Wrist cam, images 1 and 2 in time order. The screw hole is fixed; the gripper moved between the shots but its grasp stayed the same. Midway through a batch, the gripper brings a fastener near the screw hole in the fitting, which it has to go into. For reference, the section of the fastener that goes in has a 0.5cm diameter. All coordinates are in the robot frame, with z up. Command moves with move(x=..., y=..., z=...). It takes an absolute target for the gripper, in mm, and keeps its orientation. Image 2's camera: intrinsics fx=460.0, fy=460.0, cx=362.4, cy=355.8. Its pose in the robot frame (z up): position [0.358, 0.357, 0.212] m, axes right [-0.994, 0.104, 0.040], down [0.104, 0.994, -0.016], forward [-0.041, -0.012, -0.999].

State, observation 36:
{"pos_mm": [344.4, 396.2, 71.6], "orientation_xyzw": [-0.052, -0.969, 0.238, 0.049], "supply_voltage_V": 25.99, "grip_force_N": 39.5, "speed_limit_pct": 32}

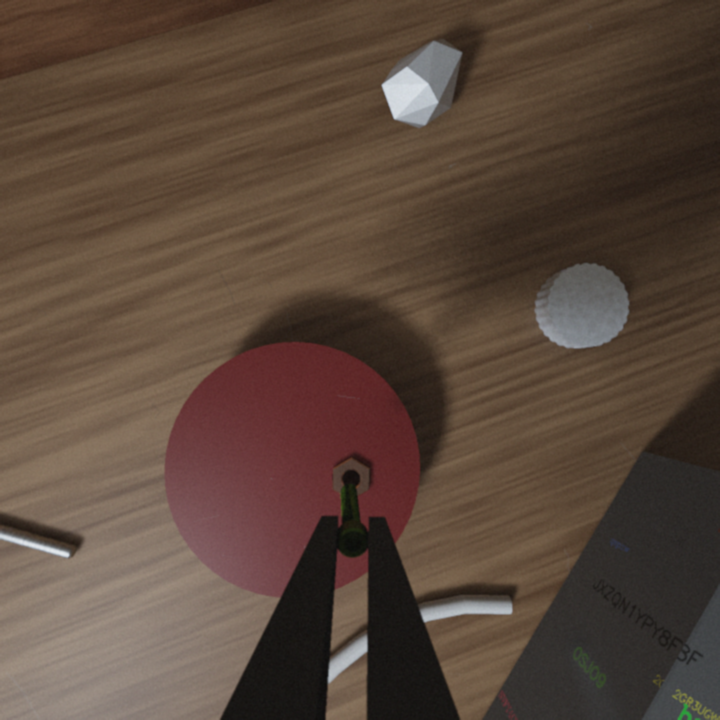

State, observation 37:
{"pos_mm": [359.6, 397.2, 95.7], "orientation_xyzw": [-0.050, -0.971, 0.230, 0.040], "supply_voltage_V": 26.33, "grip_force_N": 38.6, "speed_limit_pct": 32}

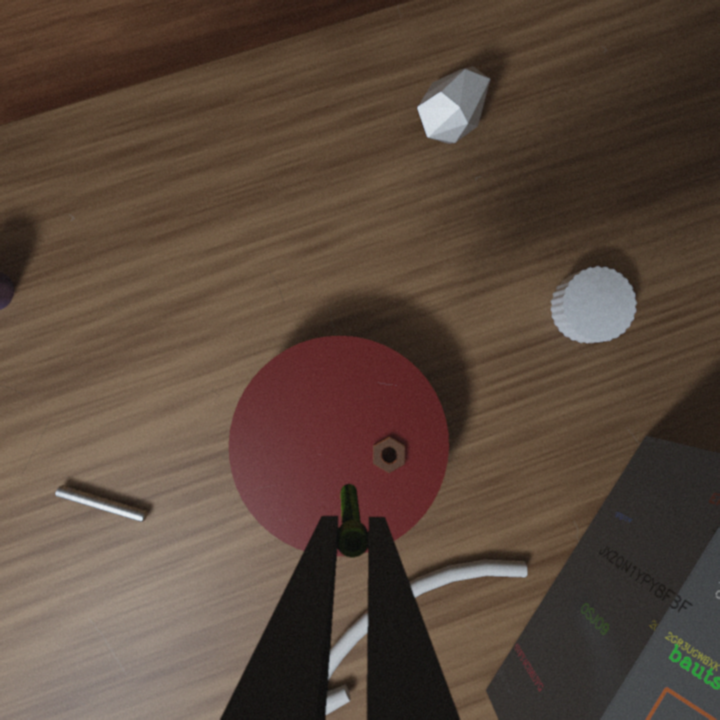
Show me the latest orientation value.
[-0.050, -0.971, 0.230, 0.040]
